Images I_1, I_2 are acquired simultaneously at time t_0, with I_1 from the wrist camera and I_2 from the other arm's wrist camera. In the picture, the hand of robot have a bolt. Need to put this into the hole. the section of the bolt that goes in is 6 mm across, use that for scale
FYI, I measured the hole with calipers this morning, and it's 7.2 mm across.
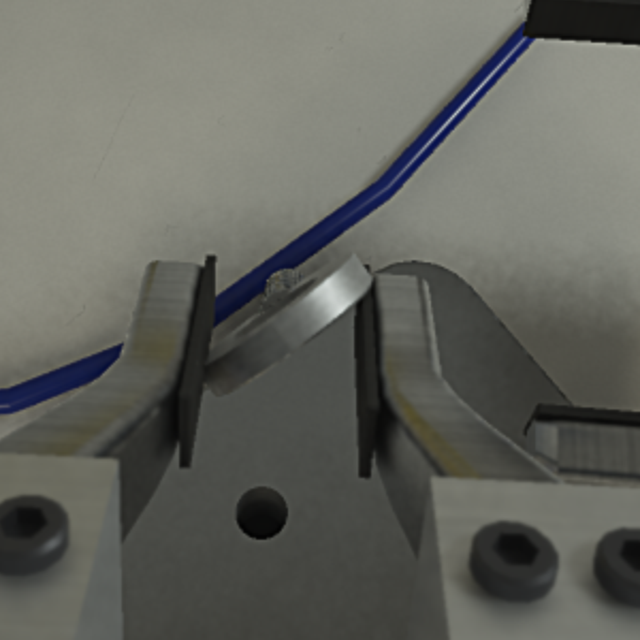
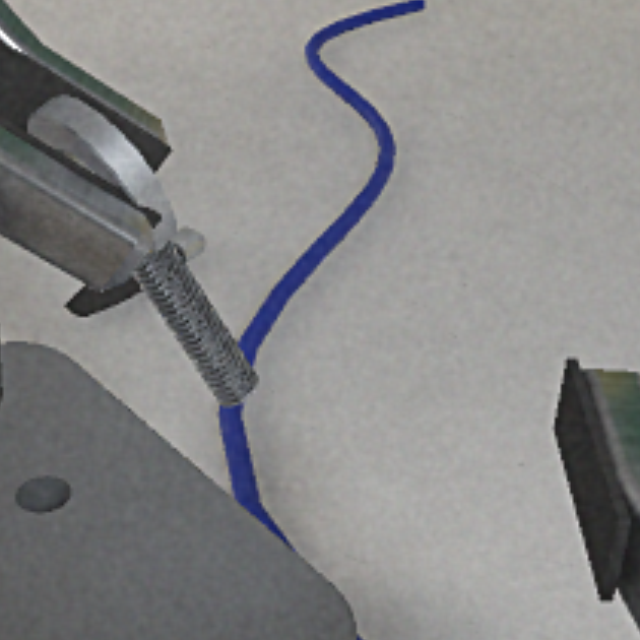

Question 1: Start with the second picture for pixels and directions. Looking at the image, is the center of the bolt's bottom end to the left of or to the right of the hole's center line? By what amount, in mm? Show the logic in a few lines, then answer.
Lower end at (239, 390), hole at (43, 494)
Gap along the axis ≈ 18.5 mm
Pushed straight in, it lands at (237, 505)
Its miss has a component of 193.2 px to the right
Scale that way ≈ 7.78 px/mm
Offset = 193.2 / 7.78 = 24.8 mm
Final answer: right, 24.8 mm

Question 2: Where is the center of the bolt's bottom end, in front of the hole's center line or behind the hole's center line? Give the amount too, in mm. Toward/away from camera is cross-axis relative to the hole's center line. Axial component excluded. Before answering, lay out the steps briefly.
Lower end at (239, 390), hole at (43, 494)
Gap along the axis ≈ 18.5 mm
Pushed straight in, it lands at (237, 505)
Its miss has a component of 22.6 px toward the viewer
Scale that way ≈ 5.18 px/mm
Offset = 22.6 / 5.18 = 4.4 mm
Final answer: in front, 4.4 mm

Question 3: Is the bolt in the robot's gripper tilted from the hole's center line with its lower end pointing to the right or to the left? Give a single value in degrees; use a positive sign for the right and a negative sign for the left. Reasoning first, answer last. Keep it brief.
Lower end at (239, 390)
30 mm back along its center line: (112, 197)
If it were straight, that would be at (243, 171)
The difference has a component of 131.4 px to the left
At about 9.09 px/mm, that's 131.4 / 9.09 = 14.5 mm
Its top leans asin(14.5 / 30) = 29° that way, so its lower end points to the right
Final answer: 29
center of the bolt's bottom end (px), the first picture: (287, 290)
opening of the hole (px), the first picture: (261, 512)
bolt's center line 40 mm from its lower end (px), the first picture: (283, 334)
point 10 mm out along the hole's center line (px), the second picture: (38, 433)
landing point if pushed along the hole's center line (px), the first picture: (284, 339)
